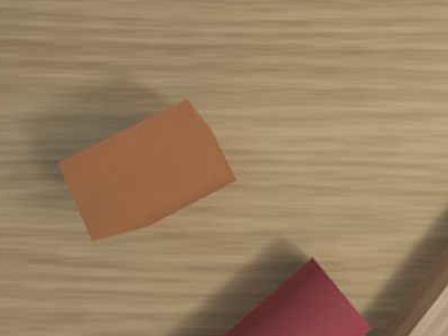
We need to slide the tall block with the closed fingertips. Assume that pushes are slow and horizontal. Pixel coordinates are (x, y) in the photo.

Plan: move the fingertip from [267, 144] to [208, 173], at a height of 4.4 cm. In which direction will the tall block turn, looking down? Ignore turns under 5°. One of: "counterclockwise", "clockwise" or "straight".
clockwise
